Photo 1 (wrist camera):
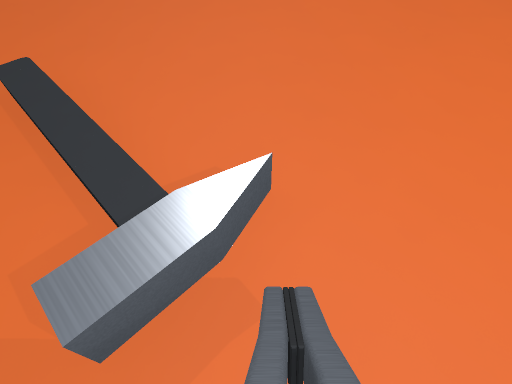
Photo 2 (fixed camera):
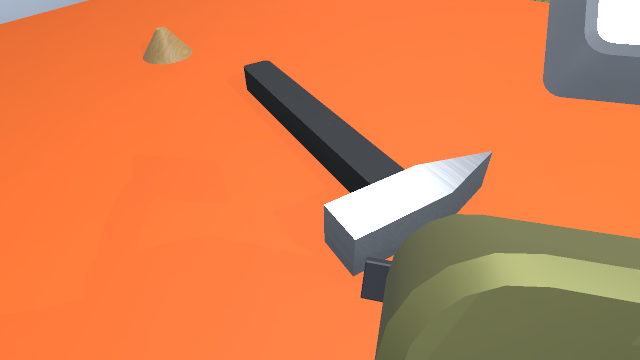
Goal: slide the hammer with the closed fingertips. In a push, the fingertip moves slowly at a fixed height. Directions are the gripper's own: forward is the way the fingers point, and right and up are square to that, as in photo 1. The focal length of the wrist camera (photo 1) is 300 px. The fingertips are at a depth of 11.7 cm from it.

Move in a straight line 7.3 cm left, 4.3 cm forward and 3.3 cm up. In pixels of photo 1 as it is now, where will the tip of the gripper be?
(137, 195)

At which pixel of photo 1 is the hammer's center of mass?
(153, 233)

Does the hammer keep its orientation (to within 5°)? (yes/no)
no

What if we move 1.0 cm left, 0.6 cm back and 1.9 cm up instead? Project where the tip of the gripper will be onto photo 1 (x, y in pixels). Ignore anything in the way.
(262, 267)
